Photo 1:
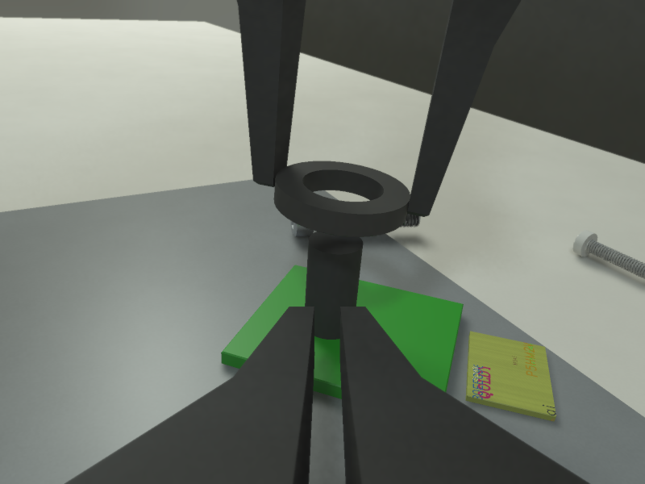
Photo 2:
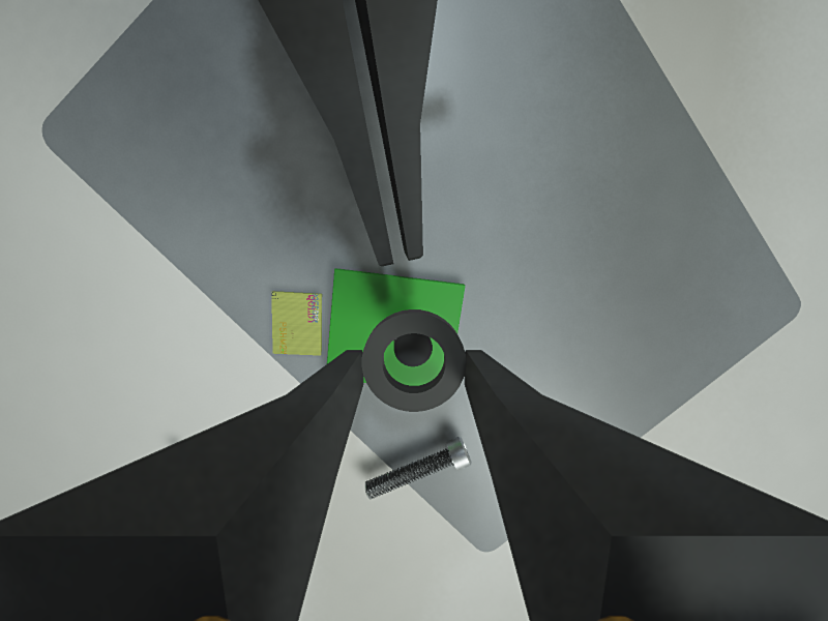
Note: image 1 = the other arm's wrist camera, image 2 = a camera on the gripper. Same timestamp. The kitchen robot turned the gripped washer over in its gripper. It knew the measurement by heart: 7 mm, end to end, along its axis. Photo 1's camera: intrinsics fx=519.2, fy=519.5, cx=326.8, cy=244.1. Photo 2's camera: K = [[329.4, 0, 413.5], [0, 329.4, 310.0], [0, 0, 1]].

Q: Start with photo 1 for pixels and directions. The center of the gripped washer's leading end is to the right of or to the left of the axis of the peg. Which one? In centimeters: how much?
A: 0.04 cm right
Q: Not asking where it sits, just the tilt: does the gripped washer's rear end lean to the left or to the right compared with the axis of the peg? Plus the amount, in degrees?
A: 3.4° right
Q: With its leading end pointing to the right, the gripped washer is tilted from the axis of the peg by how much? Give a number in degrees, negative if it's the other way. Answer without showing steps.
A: -3.4
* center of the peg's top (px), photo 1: [335, 241]
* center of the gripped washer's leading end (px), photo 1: [340, 206]
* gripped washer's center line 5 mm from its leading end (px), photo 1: [342, 190]
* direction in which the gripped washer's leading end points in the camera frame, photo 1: [-0.12, 0.87, 0.47]
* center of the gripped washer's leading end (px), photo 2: [413, 357]
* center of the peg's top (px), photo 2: [413, 348]
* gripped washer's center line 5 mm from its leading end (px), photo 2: [413, 362]
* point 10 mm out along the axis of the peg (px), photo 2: [414, 356]
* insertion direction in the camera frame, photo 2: [-0.06, -0.20, 0.98]
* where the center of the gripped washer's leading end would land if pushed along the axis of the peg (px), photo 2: [412, 348]
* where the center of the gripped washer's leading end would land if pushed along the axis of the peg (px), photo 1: [337, 241]
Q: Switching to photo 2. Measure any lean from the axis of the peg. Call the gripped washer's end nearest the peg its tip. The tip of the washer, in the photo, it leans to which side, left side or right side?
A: right
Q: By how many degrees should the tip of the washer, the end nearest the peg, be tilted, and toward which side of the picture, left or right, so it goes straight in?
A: 3.4° to the left
